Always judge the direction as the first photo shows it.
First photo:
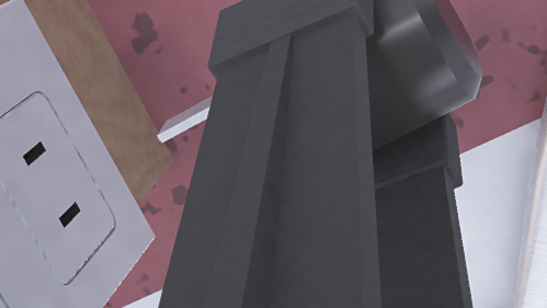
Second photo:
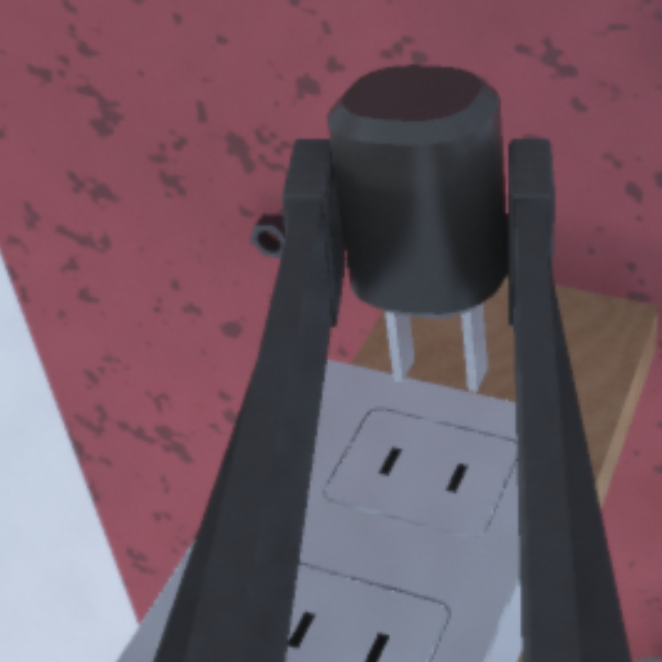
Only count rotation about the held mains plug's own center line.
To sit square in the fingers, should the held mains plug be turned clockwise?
No
